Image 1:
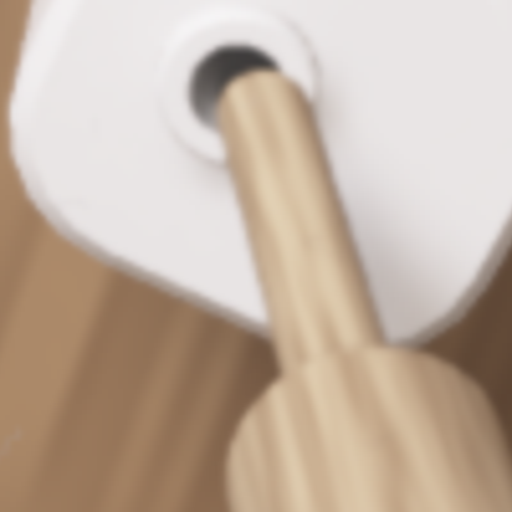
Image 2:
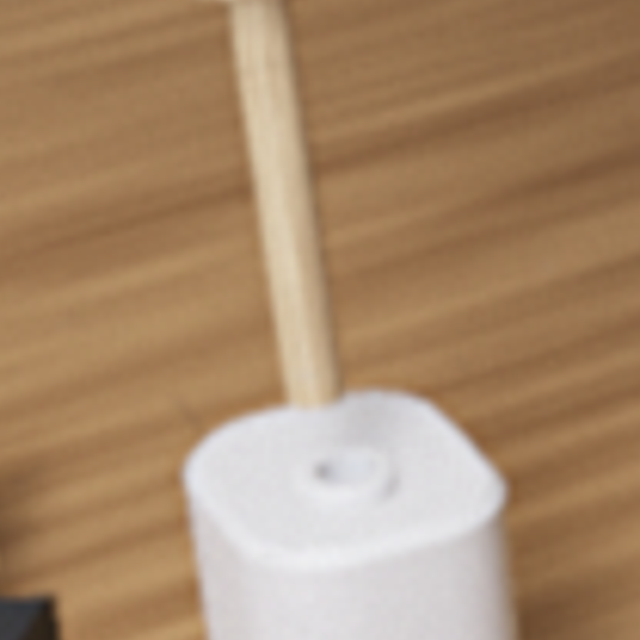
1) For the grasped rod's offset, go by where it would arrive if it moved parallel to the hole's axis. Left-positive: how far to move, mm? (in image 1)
1.5 mm
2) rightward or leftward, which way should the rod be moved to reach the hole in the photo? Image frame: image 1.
leftward
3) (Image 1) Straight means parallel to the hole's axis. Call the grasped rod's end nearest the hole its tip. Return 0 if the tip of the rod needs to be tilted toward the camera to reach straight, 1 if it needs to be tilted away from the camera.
1
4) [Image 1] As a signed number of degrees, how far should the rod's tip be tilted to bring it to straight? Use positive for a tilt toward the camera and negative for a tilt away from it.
-5°
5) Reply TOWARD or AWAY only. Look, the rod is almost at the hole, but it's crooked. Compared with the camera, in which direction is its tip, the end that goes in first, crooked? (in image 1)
TOWARD
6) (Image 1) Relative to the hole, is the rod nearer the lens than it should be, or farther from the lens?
Nearer
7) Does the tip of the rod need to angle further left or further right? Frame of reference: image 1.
Further right
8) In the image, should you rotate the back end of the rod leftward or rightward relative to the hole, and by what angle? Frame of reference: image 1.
Leftward, 7°
